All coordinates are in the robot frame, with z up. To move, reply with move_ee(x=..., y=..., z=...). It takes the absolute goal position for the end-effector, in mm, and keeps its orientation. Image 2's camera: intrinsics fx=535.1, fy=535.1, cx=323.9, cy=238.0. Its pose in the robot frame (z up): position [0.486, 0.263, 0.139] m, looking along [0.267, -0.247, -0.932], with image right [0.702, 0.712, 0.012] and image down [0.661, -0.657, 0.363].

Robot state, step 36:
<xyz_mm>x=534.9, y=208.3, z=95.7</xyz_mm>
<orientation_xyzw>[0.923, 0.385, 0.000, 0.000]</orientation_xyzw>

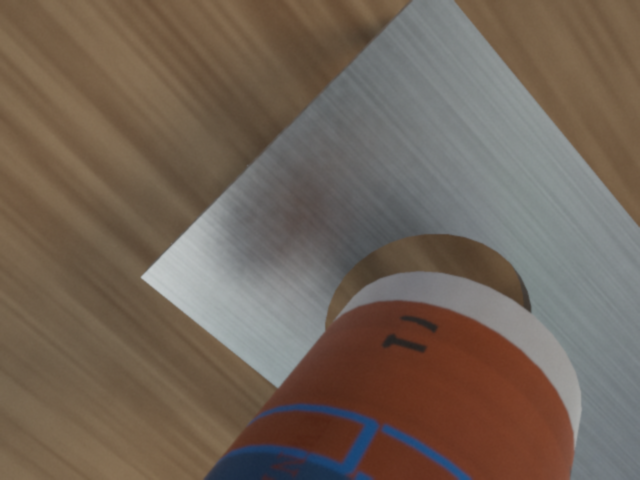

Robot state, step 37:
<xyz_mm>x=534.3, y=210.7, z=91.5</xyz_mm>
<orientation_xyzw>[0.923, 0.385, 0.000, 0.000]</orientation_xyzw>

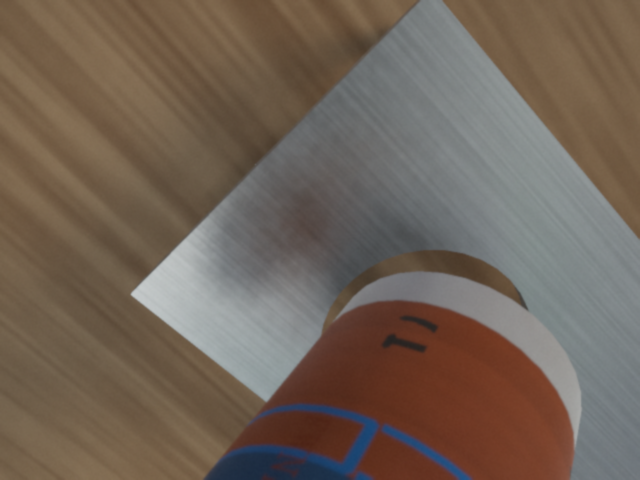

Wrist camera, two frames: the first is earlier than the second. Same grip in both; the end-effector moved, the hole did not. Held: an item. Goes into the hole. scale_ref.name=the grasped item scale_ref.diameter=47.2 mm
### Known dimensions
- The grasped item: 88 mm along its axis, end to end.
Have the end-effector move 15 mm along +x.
move_ee(x=549.3, y=210.7, z=91.5)
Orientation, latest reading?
[0.923, 0.385, 0.000, 0.000]
